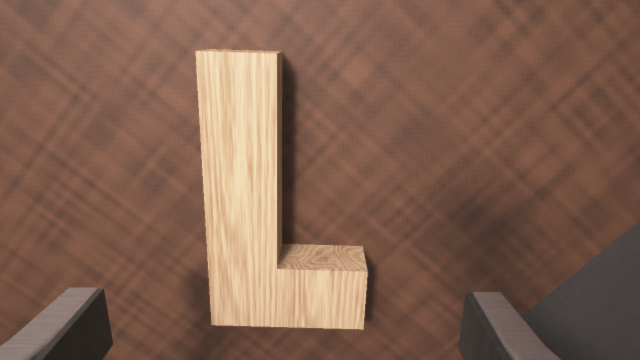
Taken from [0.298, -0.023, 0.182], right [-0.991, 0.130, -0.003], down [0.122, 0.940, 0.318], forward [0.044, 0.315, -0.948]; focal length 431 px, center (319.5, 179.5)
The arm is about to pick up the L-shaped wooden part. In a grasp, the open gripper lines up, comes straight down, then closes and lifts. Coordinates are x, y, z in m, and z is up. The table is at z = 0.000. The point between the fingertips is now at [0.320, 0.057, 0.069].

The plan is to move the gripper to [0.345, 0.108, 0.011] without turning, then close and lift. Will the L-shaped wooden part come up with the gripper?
No
